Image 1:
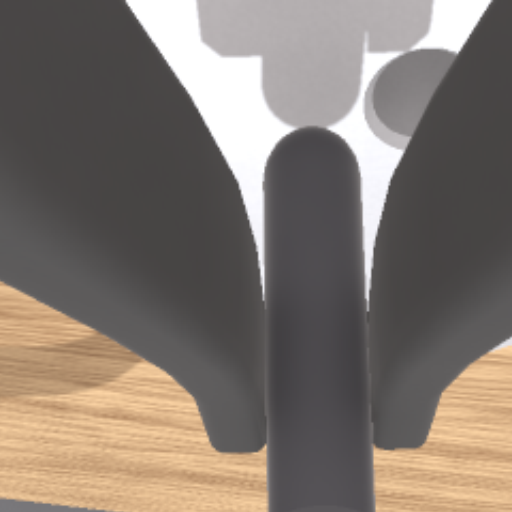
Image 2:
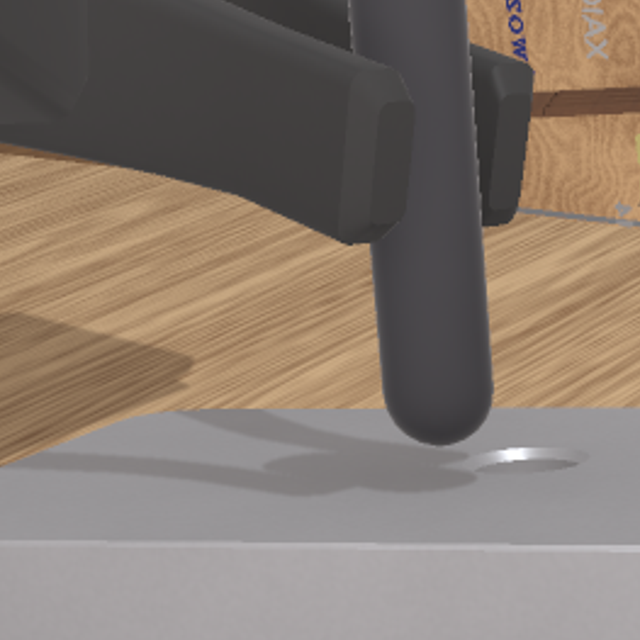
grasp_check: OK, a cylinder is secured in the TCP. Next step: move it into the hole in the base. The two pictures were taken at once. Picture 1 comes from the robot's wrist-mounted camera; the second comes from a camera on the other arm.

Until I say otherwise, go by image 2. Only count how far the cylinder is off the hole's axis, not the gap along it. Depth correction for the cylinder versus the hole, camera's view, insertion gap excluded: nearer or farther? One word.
farther

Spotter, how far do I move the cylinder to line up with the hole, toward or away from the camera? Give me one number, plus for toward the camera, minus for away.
-10 mm

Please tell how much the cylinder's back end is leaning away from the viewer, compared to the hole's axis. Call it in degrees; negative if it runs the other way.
0

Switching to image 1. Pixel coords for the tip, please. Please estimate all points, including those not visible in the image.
[310, 143]

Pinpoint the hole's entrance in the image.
[424, 102]

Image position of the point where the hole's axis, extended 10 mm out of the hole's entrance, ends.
[427, 173]

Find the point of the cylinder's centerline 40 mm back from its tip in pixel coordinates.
[319, 449]

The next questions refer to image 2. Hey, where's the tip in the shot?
[442, 444]

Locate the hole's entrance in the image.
[526, 460]

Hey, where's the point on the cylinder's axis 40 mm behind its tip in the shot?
[410, 36]

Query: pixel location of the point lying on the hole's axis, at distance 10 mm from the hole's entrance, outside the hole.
[519, 368]

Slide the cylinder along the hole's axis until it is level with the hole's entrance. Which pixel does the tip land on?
[446, 484]

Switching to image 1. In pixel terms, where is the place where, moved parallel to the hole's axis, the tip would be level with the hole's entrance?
[310, 114]
